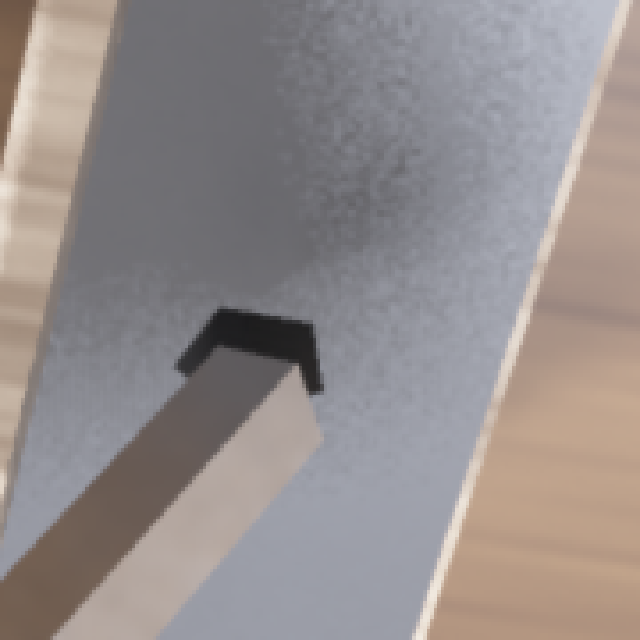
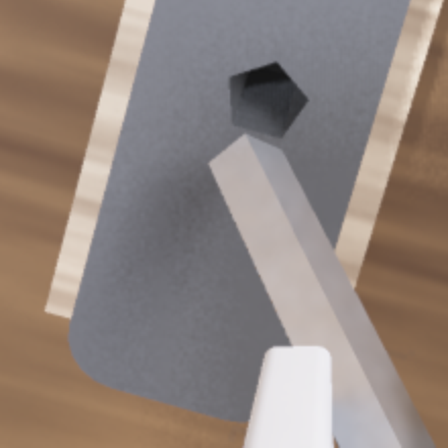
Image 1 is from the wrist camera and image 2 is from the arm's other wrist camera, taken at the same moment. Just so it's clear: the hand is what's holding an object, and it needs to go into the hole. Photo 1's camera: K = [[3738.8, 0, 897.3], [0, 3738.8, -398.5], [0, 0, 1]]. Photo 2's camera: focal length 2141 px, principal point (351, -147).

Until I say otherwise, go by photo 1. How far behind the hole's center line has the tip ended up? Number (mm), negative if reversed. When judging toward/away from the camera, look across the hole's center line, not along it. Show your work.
Photo 1: tip at (263, 401), hole at (253, 361)
Photo 2: tip at (244, 164), hole at (265, 100)
Let g be the gap along the axis, d the offset away from photo 1's camera, and s the offset to the right in photo 1
s ≈ 0.7 mm
In photo 1 it looks 1.8 mm out along the axis: 0.7 g + 0.72 d = 1.8
In photo 2 it looks 5.9 mm out along the axis: 0.4 g - 0.91 d + 0.11 s = 5.9
Solving: g = 6.3 mm, d = -3.6 mm
=> -3.6
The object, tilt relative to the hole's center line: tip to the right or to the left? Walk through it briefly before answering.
Tip at (263, 401)
10 mm back along its center line: (159, 518)
If it were straight, that would be at (245, 559)
The difference has a component of 90.2 px to the left
At about 22.29 px/mm, that's 90.2 / 22.29 = 4.0 mm
Its rear end leans asin(4.0 / 10) = 24° that way, so its tip points to the right
=> Right
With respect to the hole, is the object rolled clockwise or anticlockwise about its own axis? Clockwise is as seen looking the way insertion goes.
Anticlockwise
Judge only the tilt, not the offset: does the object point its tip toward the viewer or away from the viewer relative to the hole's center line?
Away
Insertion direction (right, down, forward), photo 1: [-0.06, -0.54, 0.84]
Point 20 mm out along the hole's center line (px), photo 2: (238, 195)
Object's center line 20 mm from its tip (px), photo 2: (311, 303)
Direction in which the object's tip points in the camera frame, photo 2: [-0.31, -0.44, 0.84]
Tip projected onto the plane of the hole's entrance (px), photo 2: (252, 135)
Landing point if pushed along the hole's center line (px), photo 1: (273, 309)
